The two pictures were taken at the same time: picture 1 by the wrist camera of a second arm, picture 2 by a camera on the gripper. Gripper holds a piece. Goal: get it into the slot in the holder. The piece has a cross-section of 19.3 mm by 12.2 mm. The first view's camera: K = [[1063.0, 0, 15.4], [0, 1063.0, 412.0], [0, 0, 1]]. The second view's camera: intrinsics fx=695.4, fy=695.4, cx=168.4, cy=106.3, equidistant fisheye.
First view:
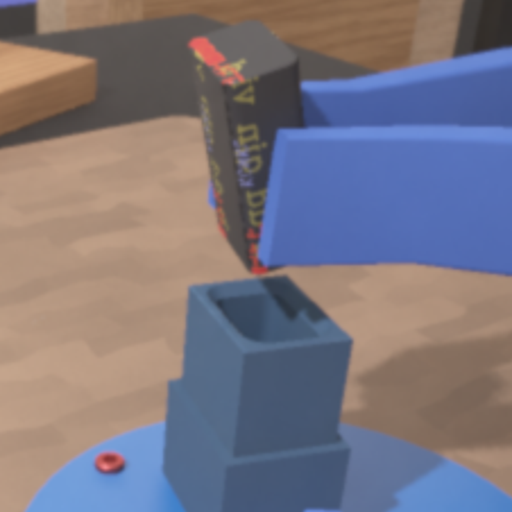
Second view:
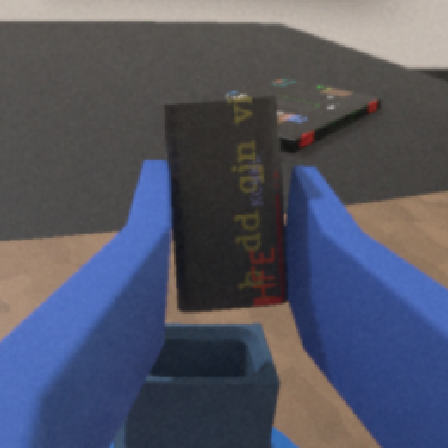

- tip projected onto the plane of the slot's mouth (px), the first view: (259, 298)
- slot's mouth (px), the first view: (267, 309)
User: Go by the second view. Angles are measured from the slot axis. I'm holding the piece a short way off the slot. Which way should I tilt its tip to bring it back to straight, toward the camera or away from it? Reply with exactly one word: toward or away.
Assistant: away
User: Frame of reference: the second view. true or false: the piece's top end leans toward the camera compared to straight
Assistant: false
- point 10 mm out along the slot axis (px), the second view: (203, 305)
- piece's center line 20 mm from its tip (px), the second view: (224, 190)
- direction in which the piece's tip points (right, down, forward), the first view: [0.26, 0.72, 0.64]
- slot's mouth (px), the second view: (199, 350)
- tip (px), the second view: (231, 300)
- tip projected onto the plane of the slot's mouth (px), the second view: (225, 352)
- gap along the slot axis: 11.4 mm
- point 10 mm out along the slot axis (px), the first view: (273, 258)
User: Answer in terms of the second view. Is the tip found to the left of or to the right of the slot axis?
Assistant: right
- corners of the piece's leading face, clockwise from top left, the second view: (176, 296), (278, 287), (290, 304), (178, 314)
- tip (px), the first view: (265, 240)
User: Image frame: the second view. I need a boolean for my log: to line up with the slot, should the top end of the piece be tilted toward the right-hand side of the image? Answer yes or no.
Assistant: yes
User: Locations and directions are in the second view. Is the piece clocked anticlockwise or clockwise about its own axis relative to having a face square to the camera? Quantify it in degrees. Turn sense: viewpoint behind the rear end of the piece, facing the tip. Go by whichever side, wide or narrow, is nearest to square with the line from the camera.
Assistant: 5 degrees anticlockwise
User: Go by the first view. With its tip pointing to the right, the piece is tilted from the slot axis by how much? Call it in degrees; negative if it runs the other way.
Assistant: 11
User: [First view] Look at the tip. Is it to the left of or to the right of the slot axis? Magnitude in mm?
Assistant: 1.6 mm left
